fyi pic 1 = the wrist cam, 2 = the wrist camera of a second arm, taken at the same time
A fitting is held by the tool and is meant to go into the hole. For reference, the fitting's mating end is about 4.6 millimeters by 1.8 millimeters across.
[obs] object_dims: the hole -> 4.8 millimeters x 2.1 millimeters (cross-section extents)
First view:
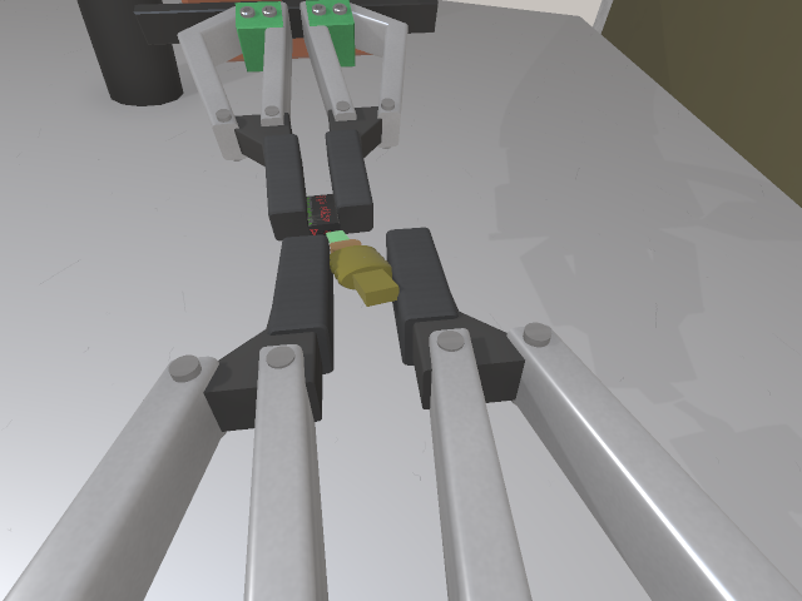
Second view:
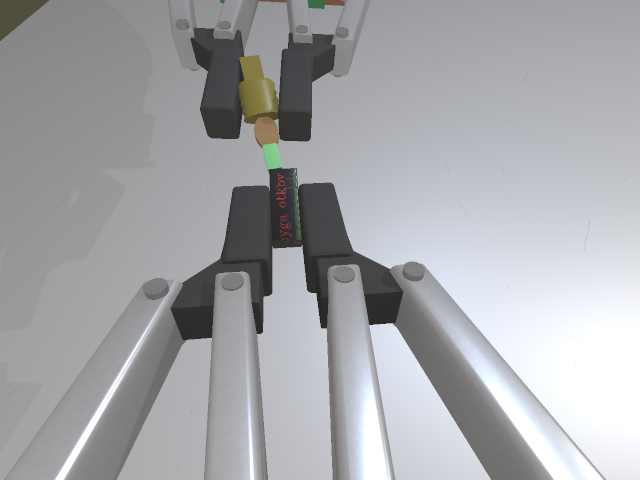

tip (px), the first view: (334, 234)
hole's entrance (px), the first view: (325, 233)
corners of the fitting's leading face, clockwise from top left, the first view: (325, 232), (342, 229), (342, 236), (326, 238)
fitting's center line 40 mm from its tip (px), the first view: (378, 290)
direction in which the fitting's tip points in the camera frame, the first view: [-0.35, -0.41, 0.84]
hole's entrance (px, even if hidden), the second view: (283, 173)
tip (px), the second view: (275, 169)
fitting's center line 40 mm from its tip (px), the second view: (251, 66)
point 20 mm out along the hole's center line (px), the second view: (280, 122)
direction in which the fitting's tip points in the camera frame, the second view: [0.24, 0.94, -0.24]
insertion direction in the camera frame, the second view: [0.09, 0.93, -0.37]
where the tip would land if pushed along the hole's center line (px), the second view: (275, 173)
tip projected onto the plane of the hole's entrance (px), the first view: (334, 232)
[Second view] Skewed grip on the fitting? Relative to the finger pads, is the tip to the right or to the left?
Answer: right
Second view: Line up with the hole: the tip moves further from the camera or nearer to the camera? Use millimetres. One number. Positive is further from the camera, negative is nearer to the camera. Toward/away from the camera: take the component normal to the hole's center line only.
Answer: 0
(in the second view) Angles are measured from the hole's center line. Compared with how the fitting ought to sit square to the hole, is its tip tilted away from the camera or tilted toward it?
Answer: Away from the camera
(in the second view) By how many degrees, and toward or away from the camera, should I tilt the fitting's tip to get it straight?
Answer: 6 degrees, toward the camera.
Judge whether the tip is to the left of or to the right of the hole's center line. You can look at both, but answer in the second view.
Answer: left
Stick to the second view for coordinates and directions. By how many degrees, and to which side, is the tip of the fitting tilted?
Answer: 9° to the right
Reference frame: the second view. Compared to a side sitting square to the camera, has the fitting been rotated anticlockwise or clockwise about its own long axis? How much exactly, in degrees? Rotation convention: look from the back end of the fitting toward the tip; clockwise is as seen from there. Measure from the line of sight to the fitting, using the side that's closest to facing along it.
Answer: Hard to tell from this view: probably between 2° clockwise and 28° anticlockwise. I'd look again from closer, or from another side.
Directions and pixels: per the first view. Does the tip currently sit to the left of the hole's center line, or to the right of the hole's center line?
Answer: right
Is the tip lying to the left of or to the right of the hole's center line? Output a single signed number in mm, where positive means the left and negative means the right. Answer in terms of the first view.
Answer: -2
